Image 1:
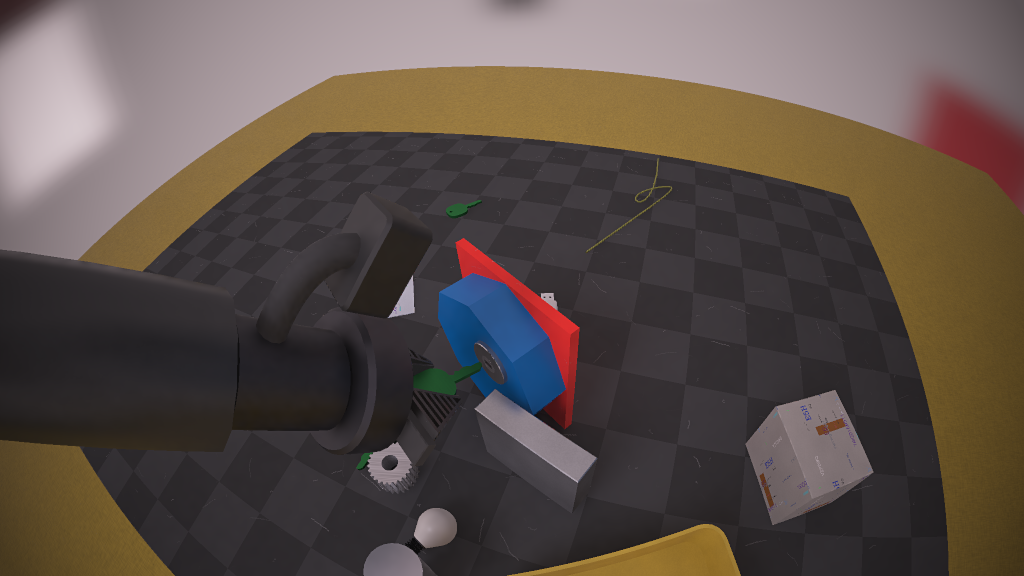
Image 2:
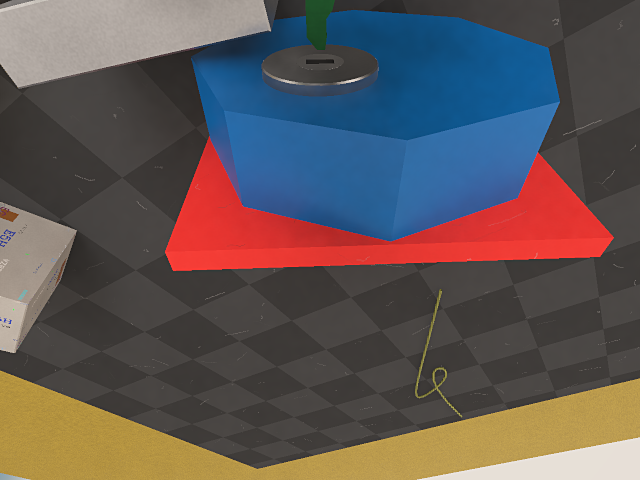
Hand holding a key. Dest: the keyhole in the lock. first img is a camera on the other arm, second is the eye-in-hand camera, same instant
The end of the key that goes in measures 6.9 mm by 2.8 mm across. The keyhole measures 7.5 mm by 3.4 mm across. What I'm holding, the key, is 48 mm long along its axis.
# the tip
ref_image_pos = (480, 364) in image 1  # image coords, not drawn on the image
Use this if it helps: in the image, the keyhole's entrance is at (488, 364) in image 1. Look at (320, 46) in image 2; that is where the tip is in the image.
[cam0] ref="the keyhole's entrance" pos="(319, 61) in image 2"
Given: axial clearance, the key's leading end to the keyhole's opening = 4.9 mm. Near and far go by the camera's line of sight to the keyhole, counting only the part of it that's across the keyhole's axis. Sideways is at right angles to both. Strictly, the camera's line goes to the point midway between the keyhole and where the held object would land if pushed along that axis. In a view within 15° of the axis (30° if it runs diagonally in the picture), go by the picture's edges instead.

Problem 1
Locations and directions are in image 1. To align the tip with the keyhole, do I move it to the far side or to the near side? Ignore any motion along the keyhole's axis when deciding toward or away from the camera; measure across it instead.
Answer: Far side
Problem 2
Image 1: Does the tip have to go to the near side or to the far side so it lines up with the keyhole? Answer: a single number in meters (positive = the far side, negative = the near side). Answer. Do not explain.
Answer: 0.004
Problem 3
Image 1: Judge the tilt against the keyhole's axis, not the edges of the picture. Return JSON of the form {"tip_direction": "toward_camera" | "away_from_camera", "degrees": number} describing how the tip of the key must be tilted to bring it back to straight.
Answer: {"tip_direction": "toward_camera", "degrees": 9}
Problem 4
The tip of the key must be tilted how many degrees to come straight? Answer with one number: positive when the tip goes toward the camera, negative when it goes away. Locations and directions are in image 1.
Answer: +9°
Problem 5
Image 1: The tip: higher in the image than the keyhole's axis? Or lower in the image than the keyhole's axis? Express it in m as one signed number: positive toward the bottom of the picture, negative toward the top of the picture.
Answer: -0.003
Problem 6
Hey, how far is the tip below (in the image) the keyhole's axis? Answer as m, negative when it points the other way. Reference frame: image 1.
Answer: -0.003
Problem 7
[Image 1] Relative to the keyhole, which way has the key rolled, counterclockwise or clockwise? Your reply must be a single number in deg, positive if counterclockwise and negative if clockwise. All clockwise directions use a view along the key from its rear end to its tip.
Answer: -2
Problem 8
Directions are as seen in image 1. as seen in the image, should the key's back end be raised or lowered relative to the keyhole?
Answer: it should be lowered.
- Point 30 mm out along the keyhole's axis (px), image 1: (449, 390)
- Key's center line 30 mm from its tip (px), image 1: (439, 384)
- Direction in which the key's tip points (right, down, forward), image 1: [0.77, -0.33, 0.55]
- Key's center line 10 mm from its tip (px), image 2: (320, 3)
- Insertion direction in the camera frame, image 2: [0.01, 0.73, 0.69]
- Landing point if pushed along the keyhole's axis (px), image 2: (321, 67)
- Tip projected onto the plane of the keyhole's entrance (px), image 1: (487, 359)
